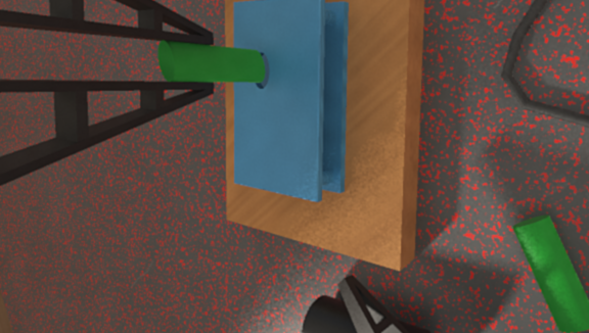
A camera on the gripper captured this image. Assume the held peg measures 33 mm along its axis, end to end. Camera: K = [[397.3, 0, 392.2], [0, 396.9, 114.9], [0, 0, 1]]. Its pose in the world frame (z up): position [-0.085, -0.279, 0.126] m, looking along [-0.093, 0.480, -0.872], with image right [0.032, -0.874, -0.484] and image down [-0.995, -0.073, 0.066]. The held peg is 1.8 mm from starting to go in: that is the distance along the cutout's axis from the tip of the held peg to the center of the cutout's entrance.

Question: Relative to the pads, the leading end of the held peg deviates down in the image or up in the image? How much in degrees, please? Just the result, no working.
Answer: 0.0°

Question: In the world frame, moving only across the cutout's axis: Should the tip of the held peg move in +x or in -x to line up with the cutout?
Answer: -x

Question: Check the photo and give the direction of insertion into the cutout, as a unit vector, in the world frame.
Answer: [0.00, 0.00, -1.00]

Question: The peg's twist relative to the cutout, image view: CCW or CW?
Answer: CCW

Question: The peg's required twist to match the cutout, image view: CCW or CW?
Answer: CW

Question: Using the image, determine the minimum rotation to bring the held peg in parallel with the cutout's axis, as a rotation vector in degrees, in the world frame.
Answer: [0, 0, 0]

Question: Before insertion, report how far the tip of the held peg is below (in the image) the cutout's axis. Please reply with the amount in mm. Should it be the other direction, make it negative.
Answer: -1.6

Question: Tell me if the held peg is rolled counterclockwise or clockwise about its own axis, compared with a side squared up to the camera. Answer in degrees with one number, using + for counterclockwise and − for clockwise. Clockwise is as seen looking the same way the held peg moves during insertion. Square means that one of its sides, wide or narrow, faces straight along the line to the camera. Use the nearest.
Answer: +21.0

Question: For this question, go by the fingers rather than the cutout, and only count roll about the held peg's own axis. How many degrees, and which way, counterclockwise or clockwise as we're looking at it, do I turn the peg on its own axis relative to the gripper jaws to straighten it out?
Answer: 19.6 degrees clockwise

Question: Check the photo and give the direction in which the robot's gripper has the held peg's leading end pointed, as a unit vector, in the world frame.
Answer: [0.00, 0.00, -1.00]
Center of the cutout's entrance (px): [261, 70]
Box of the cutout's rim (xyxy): [253, 52, 269, 88]
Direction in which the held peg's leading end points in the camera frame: [0.48, -0.07, 0.87]
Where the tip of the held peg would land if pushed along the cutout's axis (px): [261, 66]
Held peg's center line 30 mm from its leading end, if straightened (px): [177, 61]
